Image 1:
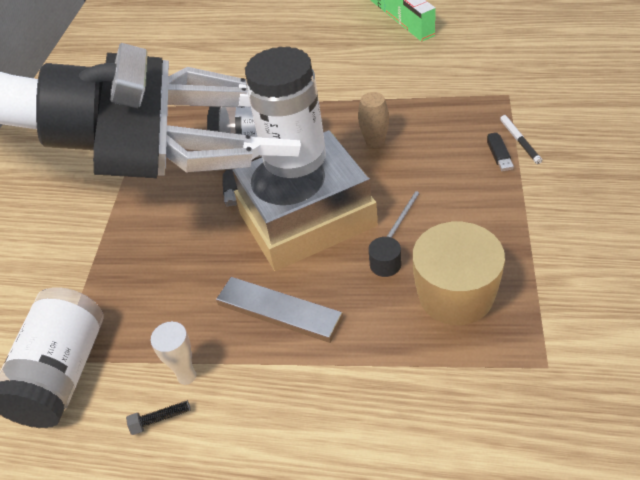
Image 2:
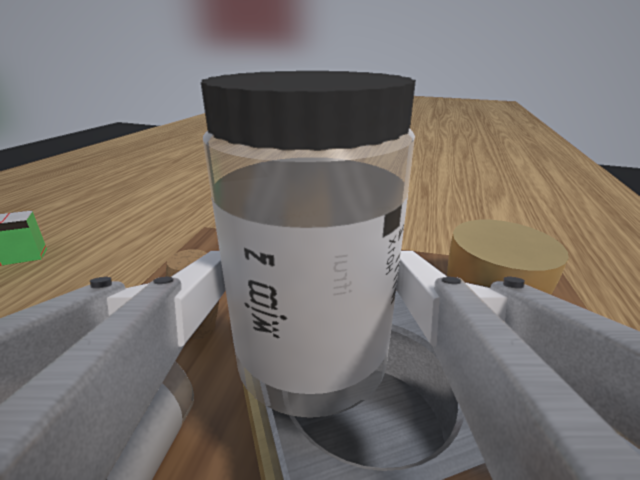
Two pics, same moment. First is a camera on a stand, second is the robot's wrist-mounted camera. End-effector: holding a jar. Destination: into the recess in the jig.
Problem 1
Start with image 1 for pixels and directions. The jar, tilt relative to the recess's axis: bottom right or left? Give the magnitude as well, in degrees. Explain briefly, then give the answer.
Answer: Bottom at x=294, y=157
50 mm back along its center line: x=286, y=115
If it were straight, that would be at x=287, y=115
The difference has a component of 0.4 px left
At about 1.13 px/mm, that's 0.4 / 1.13 = 0.4 mm
Its rear end leans asin(0.4 / 50) = 0° that way
Answer: 0°
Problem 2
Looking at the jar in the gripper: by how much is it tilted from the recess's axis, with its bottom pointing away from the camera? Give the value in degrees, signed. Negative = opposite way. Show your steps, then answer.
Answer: Bottom at x=294, y=157
50 mm back along its center line: x=286, y=115
If it were straight, that would be at x=287, y=115
The difference has a component of 0.7 px away from the camera
At about 0.72 px/mm, that's 0.7 / 0.72 = 1.0 mm
Its rear end leans asin(1.0 / 50) = 1° that way, so its bottom points toward the camera
Answer: -1
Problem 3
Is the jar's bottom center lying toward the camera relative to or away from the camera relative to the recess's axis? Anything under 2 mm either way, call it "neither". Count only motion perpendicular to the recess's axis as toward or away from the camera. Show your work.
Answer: Image 1: bottom at x=294, y=157, recess at x=287, y=178
Image 2: bottom at x=312, y=354, recess at x=371, y=379
Let g be the gap along the axis, d the offset away from image 1's camera, and s the offset to the right in image 1
s ≈ 9.8 mm
In image 1 it looks 17.6 mm out along the axis: 0.73 g + 0.68 d - 0.01 s = 17.6
In image 2 it looks -24.2 mm across the axis (right is positive): -0.97 d - 0.24 s = -24.2
Solving: g = 3.3 mm, d = 22.5 mm
Answer: away
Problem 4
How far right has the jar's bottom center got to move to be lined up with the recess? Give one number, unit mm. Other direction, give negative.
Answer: -9.8
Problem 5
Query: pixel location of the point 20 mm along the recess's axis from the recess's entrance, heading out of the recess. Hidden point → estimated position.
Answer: x=284, y=162
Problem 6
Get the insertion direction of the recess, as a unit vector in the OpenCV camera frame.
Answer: [0.10, 0.66, 0.75]
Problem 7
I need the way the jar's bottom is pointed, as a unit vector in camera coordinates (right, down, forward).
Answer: [0.11, 0.67, 0.73]
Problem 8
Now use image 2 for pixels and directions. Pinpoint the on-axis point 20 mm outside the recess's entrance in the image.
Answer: x=375, y=340
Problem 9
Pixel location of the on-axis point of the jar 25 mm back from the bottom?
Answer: x=311, y=305
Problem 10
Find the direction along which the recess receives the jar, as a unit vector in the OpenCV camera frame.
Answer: [-0.02, 0.88, 0.48]
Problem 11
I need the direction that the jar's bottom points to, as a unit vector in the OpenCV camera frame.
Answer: [0.00, 0.88, 0.48]
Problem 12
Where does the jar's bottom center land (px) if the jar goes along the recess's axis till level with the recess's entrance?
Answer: x=312, y=359
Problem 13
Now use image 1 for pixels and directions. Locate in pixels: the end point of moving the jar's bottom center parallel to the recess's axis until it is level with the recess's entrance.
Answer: x=295, y=160
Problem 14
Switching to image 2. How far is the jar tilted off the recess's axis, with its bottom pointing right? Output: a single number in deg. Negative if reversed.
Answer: 1
